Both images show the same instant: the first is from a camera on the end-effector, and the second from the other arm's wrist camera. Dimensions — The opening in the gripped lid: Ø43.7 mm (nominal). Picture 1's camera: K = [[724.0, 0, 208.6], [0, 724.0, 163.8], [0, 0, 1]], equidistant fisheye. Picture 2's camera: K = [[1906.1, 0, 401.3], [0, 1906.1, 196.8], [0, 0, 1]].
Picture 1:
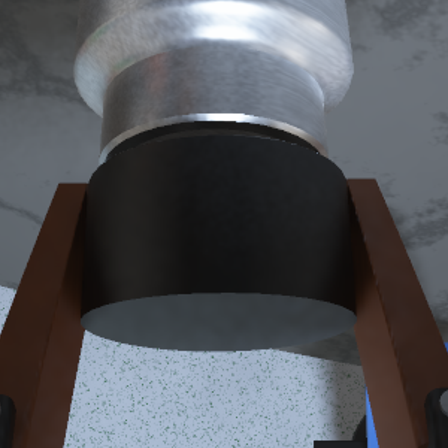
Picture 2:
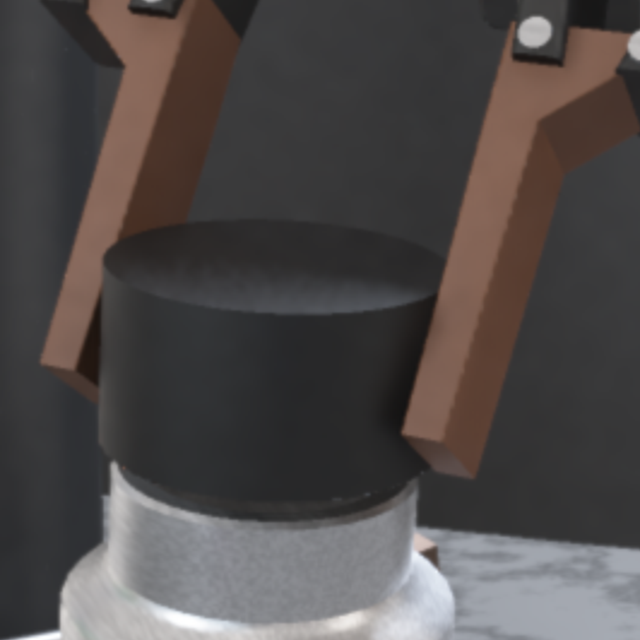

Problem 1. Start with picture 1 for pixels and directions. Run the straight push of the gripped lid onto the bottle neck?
No. Move the gripped lid 1 mm to the left. Then slide it straight on.
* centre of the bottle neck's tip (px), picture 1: (213, 172)
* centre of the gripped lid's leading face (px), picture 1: (217, 192)
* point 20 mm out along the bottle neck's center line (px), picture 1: (214, 278)
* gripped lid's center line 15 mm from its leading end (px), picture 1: (218, 272)
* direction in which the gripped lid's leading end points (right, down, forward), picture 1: [0.00, -0.91, 0.42]
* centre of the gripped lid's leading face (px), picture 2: (270, 437)
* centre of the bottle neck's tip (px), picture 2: (265, 463)
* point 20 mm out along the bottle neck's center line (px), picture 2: (272, 324)
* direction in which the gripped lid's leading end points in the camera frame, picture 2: [-0.06, 0.97, 0.23]
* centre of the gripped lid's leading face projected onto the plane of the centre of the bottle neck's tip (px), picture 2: (269, 464)
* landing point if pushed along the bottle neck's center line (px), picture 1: (217, 173)
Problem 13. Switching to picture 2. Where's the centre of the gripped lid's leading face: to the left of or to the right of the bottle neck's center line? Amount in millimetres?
1 mm right
